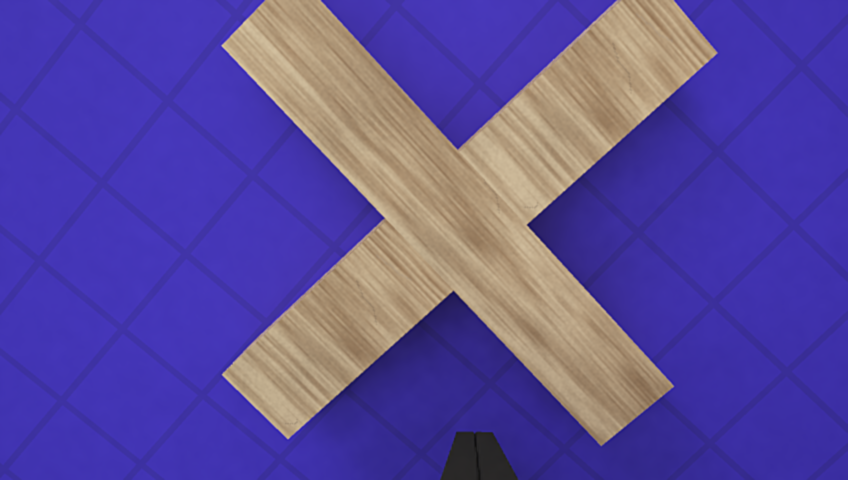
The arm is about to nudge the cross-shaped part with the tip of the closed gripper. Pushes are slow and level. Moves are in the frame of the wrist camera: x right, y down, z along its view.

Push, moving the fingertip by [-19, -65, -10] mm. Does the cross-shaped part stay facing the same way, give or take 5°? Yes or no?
No

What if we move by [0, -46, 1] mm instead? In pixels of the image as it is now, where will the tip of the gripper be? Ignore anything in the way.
[473, 252]
